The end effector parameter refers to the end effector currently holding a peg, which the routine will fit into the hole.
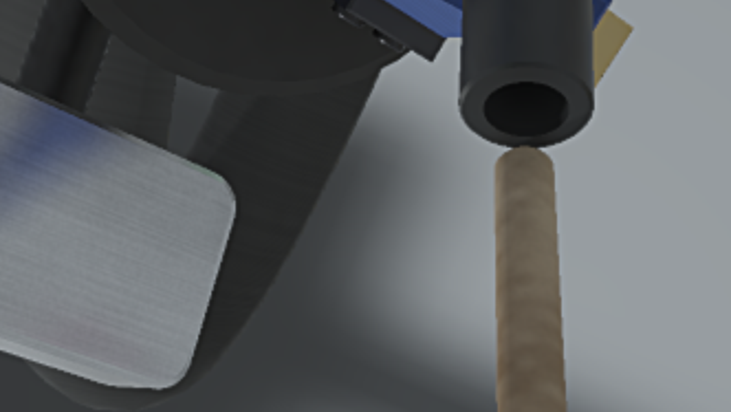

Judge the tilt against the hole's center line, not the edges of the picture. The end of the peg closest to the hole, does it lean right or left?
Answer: It leans left.
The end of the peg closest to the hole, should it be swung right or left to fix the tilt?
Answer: It should be swung right.
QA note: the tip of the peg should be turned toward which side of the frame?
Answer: Right
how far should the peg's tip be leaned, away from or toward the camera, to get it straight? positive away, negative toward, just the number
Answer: -10°
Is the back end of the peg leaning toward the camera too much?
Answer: Yes
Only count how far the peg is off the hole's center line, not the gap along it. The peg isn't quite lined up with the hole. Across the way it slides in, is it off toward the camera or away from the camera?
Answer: away
